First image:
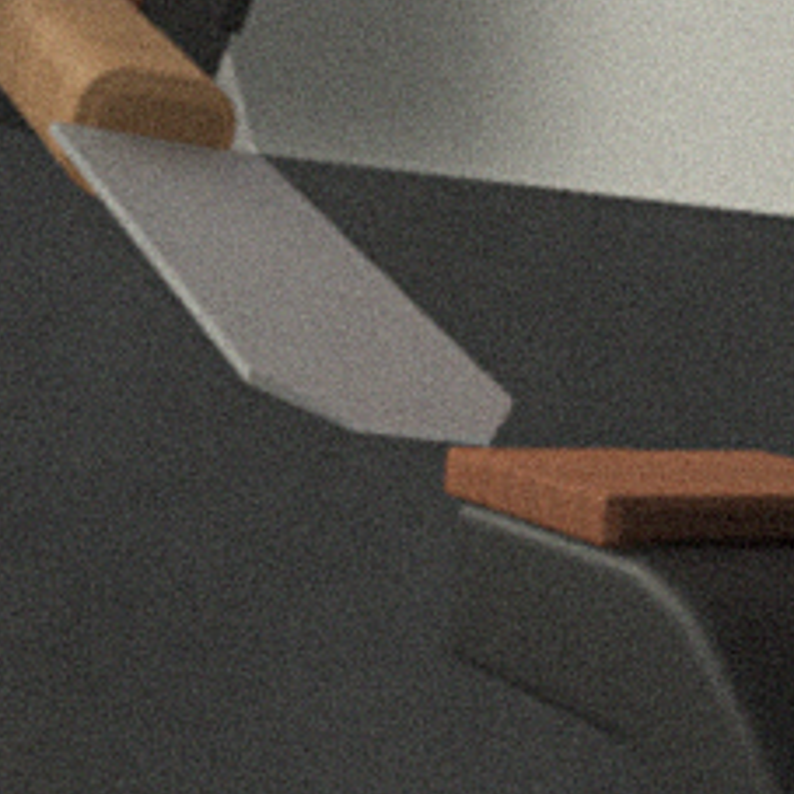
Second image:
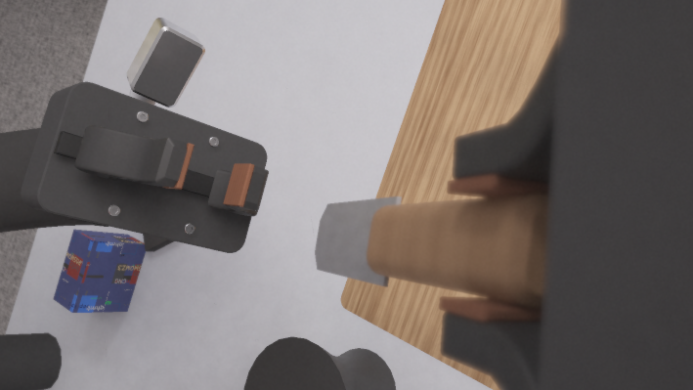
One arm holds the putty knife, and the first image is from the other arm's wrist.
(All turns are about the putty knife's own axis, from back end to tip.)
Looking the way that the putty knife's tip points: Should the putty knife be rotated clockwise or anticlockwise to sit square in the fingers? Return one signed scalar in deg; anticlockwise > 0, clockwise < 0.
5
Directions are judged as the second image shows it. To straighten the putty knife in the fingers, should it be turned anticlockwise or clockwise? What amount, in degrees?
5° anticlockwise
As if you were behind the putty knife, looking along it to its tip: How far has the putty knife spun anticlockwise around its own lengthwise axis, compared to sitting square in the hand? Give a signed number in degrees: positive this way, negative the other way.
-5
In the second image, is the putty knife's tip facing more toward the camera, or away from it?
away
